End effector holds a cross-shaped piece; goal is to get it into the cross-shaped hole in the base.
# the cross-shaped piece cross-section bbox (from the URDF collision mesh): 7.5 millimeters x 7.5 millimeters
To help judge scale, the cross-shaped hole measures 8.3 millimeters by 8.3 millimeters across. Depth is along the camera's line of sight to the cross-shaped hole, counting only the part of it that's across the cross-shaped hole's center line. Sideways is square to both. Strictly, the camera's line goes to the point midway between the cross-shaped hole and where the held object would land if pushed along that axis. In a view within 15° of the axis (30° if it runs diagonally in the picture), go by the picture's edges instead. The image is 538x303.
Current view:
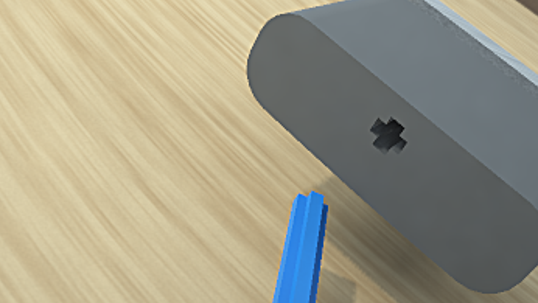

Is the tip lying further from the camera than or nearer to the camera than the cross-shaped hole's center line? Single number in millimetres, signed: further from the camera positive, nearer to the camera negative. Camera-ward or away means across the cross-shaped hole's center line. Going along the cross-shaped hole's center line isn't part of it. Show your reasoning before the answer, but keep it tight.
Tip at (310, 203), cross-shaped hole at (388, 136)
Gap along the axis ≈ 4.1 mm
Pushed straight in, it lands at (320, 197)
Its miss has a component of 90.4 px further from the camera
Scale that way ≈ 3.62 px/mm
Offset = 90.4 / 3.62 = 25.0 mm
Answer: 25.0

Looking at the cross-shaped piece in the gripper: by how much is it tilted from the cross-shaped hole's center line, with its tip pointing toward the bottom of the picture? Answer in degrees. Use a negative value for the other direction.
-29

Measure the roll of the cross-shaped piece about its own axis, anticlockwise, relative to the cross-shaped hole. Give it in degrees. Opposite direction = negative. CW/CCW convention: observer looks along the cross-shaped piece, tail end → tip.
1

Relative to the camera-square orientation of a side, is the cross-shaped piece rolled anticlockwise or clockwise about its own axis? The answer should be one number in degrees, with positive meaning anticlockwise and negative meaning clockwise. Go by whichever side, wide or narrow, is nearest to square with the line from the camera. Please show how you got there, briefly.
Across its tip, its midline runs from (295, 197) to (325, 209)
Square to the camera, that would run from (294, 201) to (327, 206)
So it's rolled about 19° clockwise
Answer: -19

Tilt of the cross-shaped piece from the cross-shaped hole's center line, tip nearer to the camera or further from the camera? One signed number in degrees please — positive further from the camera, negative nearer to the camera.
10

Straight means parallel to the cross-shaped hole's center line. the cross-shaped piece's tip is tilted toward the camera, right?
no

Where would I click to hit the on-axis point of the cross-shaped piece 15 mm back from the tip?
(303, 250)

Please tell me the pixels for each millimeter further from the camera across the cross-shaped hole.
4.0

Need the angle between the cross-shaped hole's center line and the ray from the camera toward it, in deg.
32

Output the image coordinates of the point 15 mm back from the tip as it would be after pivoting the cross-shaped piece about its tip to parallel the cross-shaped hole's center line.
(271, 229)
